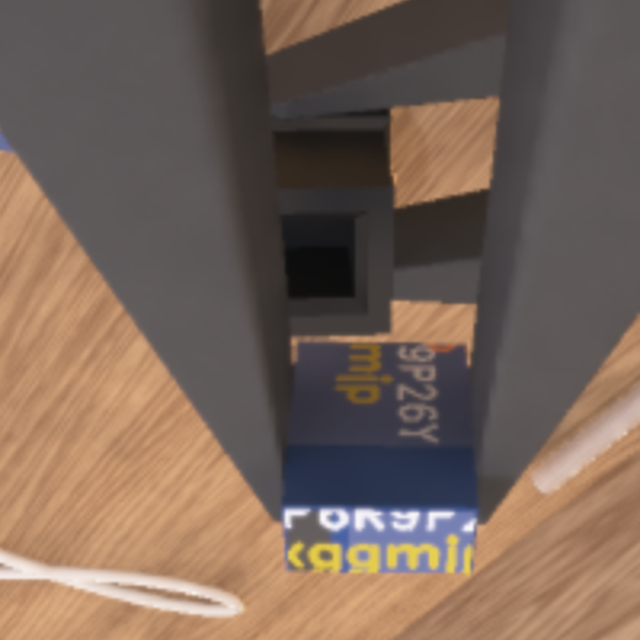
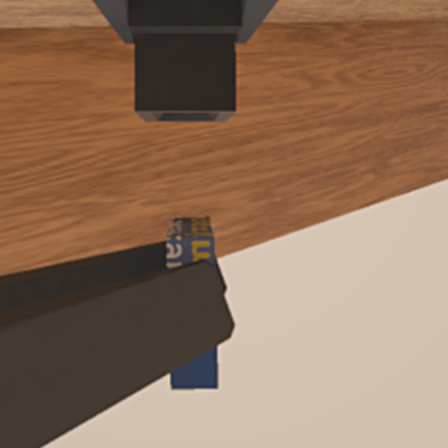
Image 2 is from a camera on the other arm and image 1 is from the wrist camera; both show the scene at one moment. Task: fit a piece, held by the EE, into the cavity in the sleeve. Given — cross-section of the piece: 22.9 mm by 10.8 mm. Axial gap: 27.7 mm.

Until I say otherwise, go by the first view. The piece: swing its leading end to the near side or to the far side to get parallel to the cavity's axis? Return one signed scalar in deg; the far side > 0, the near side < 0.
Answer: 1
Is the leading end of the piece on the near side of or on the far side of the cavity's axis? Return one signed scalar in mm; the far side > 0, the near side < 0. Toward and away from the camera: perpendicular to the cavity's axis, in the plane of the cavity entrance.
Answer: 2.2
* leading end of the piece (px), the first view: (381, 374)
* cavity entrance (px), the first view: (273, 267)
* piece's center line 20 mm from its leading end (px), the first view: (380, 467)
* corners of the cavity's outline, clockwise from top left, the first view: (184, 229), (355, 224), (356, 303), (194, 308)
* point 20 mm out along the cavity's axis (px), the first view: (277, 339)
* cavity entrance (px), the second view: (185, 117)
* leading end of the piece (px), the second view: (190, 226)
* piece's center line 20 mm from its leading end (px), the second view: (192, 308)
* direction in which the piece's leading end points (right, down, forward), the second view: [-0.03, -1.00, 0.02]
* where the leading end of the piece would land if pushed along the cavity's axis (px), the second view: (190, 113)
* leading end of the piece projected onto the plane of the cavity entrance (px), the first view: (365, 271)
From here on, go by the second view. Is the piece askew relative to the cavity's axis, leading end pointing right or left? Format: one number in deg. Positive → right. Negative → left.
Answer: -1
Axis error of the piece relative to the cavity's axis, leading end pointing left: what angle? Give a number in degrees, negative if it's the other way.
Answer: 1
